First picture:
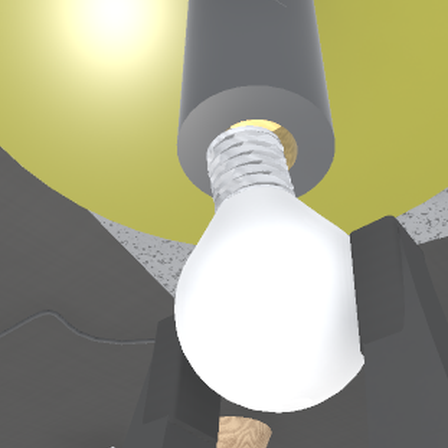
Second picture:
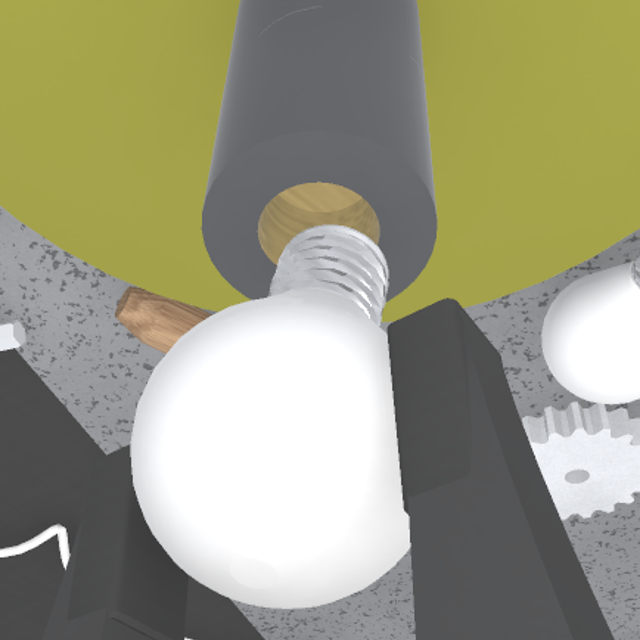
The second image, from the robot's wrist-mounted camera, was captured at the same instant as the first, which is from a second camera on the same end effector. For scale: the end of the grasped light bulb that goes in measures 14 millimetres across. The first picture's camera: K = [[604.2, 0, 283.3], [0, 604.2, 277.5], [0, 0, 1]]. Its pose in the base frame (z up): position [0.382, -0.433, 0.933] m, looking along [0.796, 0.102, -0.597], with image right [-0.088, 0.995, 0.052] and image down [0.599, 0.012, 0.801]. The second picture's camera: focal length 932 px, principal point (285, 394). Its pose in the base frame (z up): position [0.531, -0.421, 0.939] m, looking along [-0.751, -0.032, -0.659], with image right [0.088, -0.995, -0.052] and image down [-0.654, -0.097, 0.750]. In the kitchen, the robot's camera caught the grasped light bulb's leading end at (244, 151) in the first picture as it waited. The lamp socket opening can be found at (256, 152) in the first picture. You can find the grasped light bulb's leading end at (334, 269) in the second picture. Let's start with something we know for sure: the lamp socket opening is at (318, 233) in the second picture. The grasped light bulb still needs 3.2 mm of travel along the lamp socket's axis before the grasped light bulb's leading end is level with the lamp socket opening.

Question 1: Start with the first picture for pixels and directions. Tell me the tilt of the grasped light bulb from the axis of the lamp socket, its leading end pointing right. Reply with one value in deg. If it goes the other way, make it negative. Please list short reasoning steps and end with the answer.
Leading end at (244, 151)
30 mm back along its center line: (274, 297)
If it were straight, that would be at (246, 289)
The difference has a component of 28.2 px right
At about 6.67 px/mm, that's 28.2 / 6.67 = 4.2 mm
Its back end leans asin(4.2 / 30) = 8° that way, so its leading end points left
Answer: -8
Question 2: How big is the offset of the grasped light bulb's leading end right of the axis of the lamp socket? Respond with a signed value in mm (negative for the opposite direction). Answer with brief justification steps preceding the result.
Leading end at (244, 151), lamp socket at (256, 152)
Gap along the axis ≈ 3.2 mm
Pushed straight in, it lands at (243, 139)
Its miss has a component of 12.3 px left
Scale that way ≈ 5.49 px/mm
Offset = 12.3 / 5.49 = 2.2 mm
Answer: -2.2
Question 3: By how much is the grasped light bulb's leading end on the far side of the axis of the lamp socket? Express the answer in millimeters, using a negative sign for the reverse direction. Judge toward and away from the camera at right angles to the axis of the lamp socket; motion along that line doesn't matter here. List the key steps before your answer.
The first picture: leading end at (244, 151), lamp socket at (256, 152)
The second picture: leading end at (334, 269), lamp socket at (318, 233)
Let g be the gap along the axis, d the offset away from the first picture's camera, and s the offset to the right in the first picture
s ≈ -2.3 mm
In the first picture it looks -0.2 mm out along the axis: 0.66 g + 0.75 d + 0.01 s = -0.2
In the second picture it looks 4.4 mm out along the axis: 0.63 g - 0.78 d - 0.01 s = 4.4
Solving: g = 3.2 mm, d = -3.0 mm
Answer: -3.0
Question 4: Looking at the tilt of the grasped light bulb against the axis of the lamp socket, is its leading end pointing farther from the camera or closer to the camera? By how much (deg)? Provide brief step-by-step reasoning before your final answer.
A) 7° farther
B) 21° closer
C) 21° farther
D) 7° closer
If it were straight, the grasped light bulb would be seen about 41° from end-on
It's seen about 48° from end-on
Its back end leans 48 - 41 = 7° farther from the camera, so its leading end points closer to the camera
Answer: D
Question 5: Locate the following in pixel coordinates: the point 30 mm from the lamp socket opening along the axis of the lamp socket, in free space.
(261, 283)
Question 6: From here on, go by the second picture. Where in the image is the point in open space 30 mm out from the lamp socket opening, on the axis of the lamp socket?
(310, 418)
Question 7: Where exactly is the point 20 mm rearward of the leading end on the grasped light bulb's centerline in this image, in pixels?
(306, 373)
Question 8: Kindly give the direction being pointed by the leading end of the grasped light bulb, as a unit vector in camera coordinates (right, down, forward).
[0.19, -0.66, 0.73]
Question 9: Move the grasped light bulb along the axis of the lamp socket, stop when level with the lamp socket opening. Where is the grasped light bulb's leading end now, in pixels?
(335, 253)
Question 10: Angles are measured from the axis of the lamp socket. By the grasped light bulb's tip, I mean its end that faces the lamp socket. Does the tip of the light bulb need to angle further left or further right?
Further left
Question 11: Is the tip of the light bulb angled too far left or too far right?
Too far right
